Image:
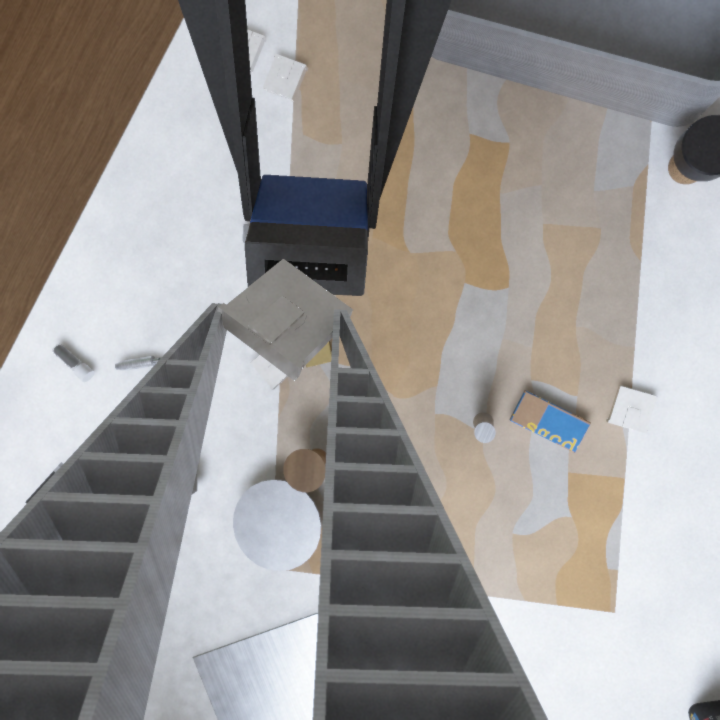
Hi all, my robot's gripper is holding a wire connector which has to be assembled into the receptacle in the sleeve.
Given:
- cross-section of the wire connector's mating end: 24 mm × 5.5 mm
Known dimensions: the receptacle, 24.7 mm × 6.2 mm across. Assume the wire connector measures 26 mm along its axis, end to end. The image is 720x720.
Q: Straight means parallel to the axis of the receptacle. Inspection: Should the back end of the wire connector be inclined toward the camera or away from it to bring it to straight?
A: The back end should be inclined 5° toward the camera.
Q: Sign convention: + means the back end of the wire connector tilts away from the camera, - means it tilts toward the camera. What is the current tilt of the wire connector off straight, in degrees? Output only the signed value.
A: +5
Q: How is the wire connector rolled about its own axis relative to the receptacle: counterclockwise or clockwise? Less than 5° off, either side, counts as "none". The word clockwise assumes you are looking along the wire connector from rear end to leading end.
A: Clockwise
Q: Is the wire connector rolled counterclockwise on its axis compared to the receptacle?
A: No
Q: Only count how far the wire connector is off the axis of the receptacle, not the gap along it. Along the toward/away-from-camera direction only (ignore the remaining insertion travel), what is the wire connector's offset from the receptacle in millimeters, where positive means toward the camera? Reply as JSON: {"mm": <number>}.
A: {"mm": 5.5}
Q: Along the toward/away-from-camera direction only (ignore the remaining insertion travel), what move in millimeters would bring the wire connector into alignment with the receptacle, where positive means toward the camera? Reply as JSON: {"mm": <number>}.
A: {"mm": -5.5}
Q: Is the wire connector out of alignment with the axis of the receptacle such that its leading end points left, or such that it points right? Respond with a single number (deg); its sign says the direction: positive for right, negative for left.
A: +31
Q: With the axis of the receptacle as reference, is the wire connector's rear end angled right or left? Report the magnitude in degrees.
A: Left, 31°
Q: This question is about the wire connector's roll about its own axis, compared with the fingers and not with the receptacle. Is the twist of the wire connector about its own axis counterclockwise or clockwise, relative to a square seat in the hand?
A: Clockwise
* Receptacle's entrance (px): (306, 270)
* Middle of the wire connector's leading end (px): (316, 290)
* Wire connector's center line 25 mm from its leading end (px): (258, 342)
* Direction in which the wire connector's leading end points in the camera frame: [0.53, -0.59, 0.61]
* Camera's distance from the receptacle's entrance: 18.1 cm
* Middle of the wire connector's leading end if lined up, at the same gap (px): (302, 304)
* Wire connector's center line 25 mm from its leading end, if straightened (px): (310, 351)
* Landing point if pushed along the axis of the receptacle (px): (319, 256)
